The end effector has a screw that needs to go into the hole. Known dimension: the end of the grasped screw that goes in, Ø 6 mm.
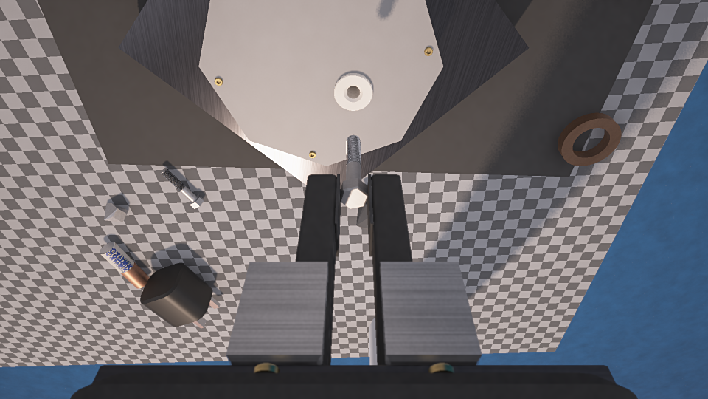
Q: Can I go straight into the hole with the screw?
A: Yes. It's lined up and straight, so guide it straight in.
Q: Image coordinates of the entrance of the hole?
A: (353, 93)
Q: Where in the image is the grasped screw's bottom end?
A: (353, 140)
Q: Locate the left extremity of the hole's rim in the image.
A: (346, 93)
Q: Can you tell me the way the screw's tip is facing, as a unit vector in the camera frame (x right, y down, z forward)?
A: [-0.01, -0.65, 0.76]
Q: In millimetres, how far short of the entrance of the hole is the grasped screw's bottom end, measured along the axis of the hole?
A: 45 mm
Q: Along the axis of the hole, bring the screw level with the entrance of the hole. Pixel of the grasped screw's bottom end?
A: (353, 92)
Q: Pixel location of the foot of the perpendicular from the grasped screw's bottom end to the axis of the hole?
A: (353, 141)
